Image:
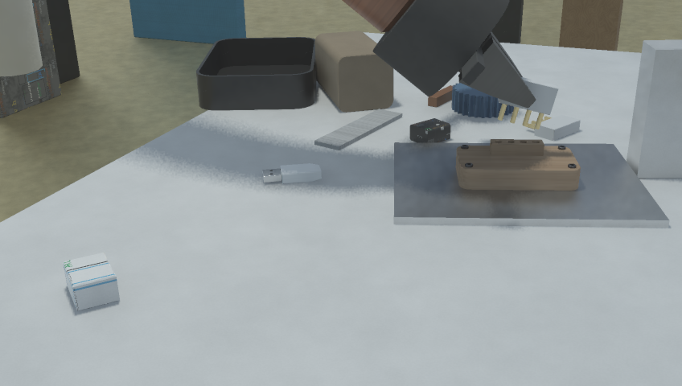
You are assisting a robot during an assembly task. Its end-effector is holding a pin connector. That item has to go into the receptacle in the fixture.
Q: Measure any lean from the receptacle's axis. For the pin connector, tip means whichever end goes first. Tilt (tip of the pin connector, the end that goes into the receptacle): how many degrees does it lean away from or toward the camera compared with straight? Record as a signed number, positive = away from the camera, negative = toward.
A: -4.5°
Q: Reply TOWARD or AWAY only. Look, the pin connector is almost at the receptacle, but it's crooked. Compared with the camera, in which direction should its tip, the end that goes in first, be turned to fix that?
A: AWAY
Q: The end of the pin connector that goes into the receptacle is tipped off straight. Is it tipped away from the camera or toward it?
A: toward
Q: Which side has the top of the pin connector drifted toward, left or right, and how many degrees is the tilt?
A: Right, 12.3°
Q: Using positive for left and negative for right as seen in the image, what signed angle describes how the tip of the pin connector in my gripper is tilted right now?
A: 12.3°
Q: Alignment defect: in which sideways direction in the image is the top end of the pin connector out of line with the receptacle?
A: Right
